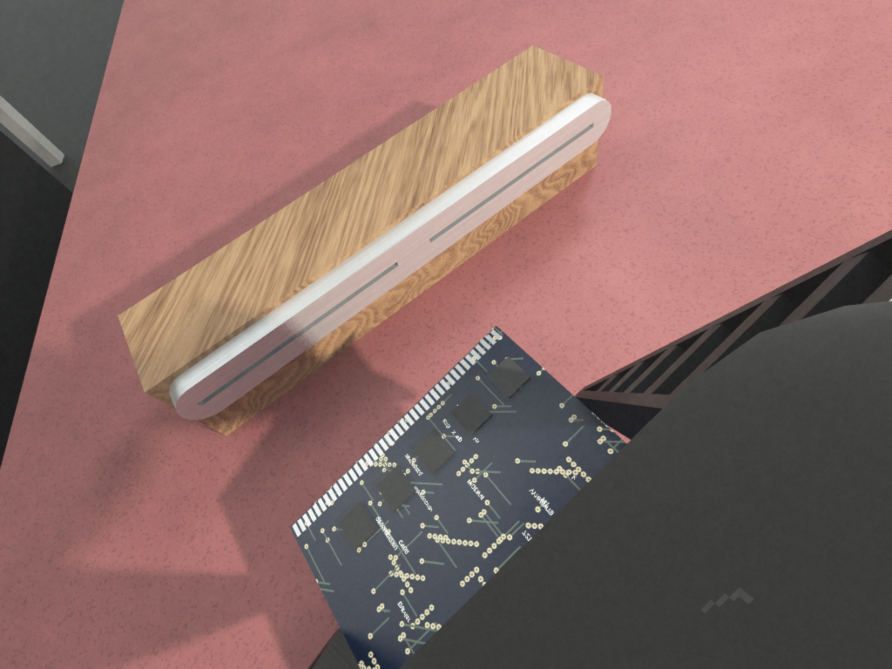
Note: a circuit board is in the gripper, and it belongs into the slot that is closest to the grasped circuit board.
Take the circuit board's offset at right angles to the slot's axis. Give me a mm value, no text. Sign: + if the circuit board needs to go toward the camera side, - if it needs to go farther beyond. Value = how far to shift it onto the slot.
-3

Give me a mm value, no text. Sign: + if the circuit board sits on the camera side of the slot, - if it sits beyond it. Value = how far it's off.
3

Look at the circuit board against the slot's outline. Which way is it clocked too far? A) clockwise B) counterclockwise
B

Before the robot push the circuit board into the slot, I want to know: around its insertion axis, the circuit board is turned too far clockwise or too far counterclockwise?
Too far counterclockwise

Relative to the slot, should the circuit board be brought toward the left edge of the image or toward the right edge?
It should be brought toward the left edge.

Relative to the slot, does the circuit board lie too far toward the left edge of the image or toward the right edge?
It lies too far toward the right edge.
